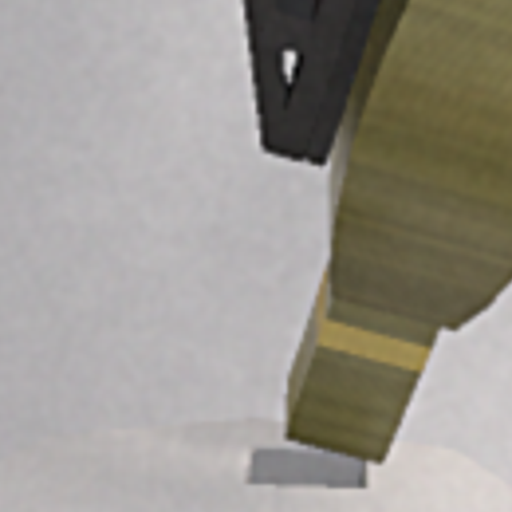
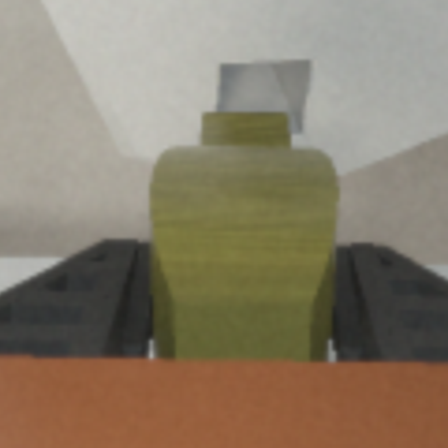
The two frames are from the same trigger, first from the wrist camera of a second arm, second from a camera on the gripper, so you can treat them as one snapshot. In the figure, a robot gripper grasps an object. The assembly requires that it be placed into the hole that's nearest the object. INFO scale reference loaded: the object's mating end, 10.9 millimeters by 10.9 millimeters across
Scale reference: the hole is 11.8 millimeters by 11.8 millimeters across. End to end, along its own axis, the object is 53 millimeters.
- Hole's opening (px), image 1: (307, 465)
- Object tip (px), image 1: (333, 424)
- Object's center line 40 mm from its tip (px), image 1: (477, 45)
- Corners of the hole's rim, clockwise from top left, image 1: (253, 445), (363, 449), (365, 487), (247, 483)
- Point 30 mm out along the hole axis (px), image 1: (321, 158)
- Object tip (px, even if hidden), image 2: (245, 150)
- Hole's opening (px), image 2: (263, 102)
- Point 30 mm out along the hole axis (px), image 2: (329, 263)
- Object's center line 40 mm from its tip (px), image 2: (242, 307)
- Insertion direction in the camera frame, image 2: [-0.25, -0.69, 0.69]
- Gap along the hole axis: 3 mm
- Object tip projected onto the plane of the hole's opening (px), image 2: (240, 136)
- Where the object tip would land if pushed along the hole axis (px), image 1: (331, 450)

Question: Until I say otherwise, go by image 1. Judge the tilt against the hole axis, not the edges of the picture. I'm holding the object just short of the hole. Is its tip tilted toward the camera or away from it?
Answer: Away from the camera.

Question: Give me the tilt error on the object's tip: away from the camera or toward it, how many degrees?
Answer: Away from the camera, 16°

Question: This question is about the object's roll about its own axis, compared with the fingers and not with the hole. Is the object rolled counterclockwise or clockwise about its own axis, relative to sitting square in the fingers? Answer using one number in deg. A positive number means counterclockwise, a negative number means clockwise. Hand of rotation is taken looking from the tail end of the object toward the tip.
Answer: 0

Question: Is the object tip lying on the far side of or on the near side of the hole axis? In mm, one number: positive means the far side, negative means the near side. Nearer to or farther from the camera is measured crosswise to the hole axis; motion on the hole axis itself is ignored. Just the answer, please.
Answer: 5

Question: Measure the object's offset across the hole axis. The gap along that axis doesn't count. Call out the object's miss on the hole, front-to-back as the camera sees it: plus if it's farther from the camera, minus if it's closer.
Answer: +5 mm

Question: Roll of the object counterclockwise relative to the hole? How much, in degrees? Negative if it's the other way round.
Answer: 3

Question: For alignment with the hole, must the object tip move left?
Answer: Yes

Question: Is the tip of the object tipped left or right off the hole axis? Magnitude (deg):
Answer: Left, 15°
